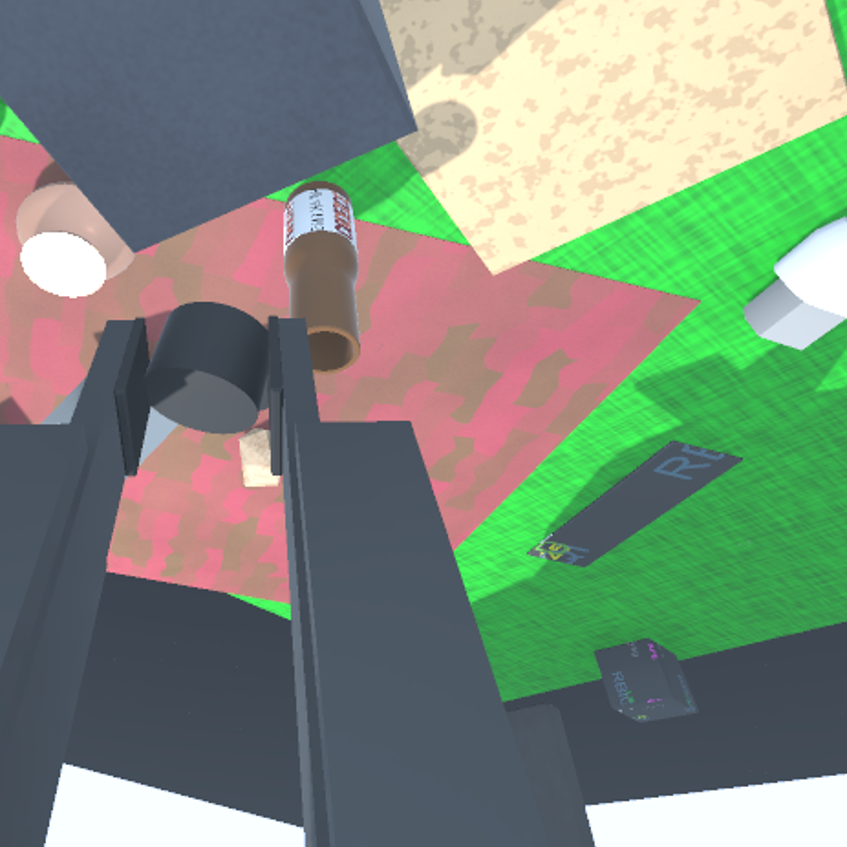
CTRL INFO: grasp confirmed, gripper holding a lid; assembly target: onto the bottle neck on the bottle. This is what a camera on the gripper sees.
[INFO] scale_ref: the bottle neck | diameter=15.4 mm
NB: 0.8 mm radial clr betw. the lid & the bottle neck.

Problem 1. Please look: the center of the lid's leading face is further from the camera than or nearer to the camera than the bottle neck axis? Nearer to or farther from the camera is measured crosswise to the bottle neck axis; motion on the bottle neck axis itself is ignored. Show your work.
Leading end at (219, 336), bottle neck at (324, 351)
Gap along the axis ≈ 8.5 mm
Pushed straight on, it lands at (223, 305)
Its miss has a component of 41.7 px nearer to the camera
Scale that way ≈ 3.32 px/mm
Offset = 41.7 / 3.32 = 12.6 mm
=> nearer
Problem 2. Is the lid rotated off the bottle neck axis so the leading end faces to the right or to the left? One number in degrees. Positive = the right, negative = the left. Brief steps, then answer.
Leading end at (219, 336)
10 mm back along its center line: (206, 380)
If it were straight, that would be at (214, 377)
The difference has a component of 8.9 px to the left
At about 5.46 px/mm, that's 8.9 / 5.46 = 1.6 mm
Its back end leans asin(1.6 / 10) = 9° that way, so its leading end points to the right
=> 9
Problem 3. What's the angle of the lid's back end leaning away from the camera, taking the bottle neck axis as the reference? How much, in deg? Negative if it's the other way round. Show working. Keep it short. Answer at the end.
If it were straight, the lid would be seen about 48° from end-on
It's seen about 56° from end-on
Its back end leans 56 - 48 = 8° further from the camera, so its leading end points nearer to the camera
=> 8
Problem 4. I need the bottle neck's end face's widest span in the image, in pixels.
72 px
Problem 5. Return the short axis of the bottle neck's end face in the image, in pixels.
48 px
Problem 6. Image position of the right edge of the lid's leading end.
(274, 346)
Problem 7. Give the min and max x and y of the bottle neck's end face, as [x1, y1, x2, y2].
[288, 326, 360, 375]
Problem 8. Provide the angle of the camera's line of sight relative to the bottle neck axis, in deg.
48°
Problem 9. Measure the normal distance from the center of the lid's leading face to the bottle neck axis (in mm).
24.8 mm
